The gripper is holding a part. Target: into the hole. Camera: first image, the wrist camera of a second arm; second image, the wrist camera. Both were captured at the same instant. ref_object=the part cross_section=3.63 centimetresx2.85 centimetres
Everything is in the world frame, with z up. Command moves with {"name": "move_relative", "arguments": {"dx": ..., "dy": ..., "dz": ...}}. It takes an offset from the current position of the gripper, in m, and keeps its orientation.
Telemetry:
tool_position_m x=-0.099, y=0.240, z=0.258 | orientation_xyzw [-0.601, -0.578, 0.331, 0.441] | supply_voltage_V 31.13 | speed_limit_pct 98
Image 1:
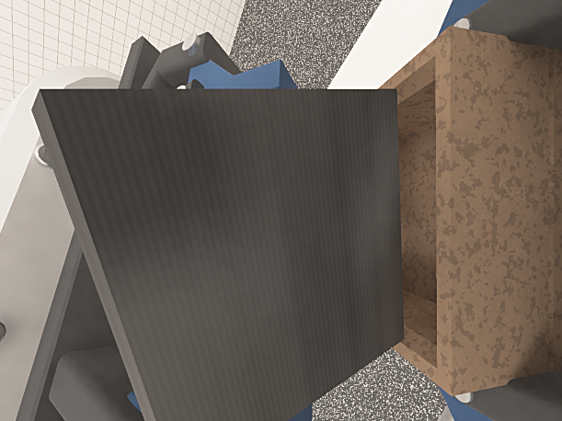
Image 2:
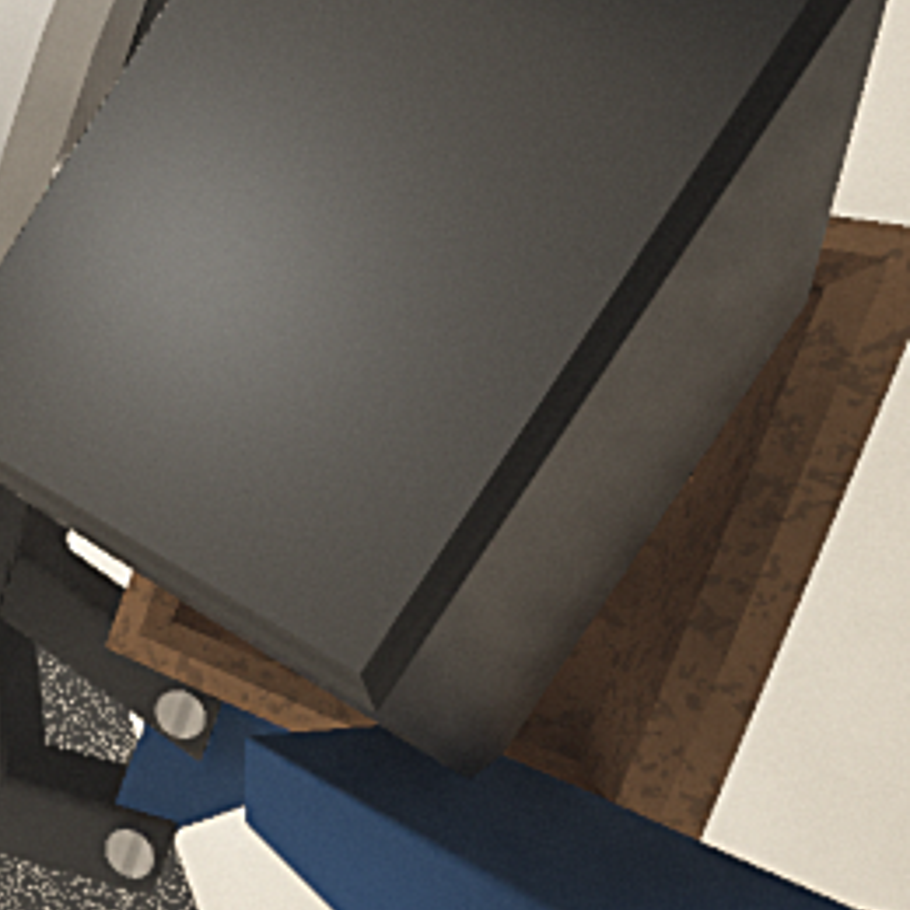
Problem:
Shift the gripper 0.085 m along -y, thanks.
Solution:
{"name": "move_relative", "arguments": {"dx": 0.000, "dy": -0.085, "dz": 0.000}}
